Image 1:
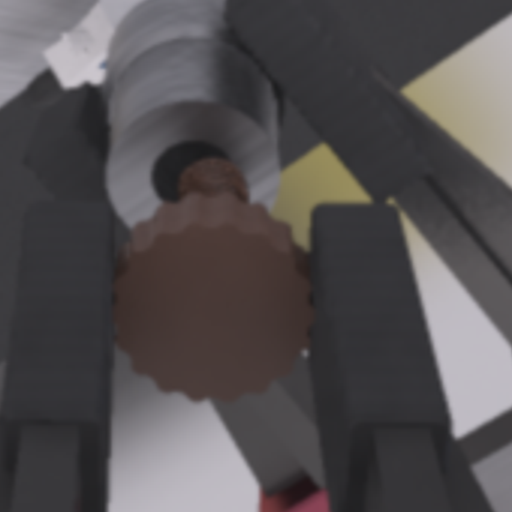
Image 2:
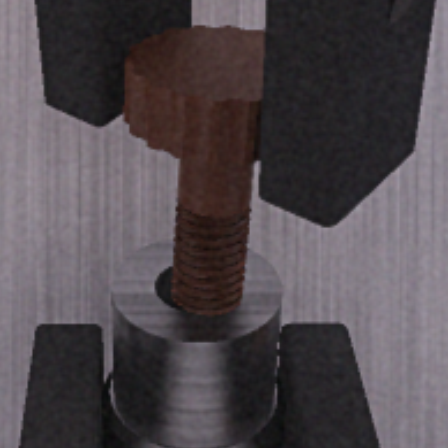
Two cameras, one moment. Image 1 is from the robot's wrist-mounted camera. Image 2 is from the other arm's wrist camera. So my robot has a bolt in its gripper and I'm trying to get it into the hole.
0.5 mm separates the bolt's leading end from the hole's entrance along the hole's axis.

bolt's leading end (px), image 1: (213, 189)
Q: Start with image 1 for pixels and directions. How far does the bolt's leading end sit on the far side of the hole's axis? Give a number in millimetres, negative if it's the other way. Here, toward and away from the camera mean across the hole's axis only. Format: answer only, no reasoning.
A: 1
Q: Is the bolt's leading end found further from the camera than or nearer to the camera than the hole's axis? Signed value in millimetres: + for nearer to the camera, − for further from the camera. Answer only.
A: -1
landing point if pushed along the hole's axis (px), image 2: (206, 299)
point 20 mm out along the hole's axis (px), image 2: (201, 132)
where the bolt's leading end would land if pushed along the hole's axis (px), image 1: (213, 187)
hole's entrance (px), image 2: (196, 286)
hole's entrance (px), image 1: (193, 177)
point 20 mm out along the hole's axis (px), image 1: (193, 277)
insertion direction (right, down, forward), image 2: [0.01, 0.82, 0.58]
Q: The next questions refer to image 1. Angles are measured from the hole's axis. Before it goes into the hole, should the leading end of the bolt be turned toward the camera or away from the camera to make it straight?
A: toward
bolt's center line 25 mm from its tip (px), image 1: (212, 300)
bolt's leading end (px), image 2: (206, 296)
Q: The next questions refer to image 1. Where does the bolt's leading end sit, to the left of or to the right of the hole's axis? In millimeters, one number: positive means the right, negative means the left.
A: 2
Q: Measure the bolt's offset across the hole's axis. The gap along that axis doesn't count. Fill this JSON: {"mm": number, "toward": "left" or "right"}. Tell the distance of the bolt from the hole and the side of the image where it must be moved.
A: {"mm": 2, "toward": "left"}
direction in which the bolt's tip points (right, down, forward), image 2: [-0.03, 0.86, 0.51]
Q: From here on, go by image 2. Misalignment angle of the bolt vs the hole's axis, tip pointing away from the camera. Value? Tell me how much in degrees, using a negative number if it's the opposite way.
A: -4.7
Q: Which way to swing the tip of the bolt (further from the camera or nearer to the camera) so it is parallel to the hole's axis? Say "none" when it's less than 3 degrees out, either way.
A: further
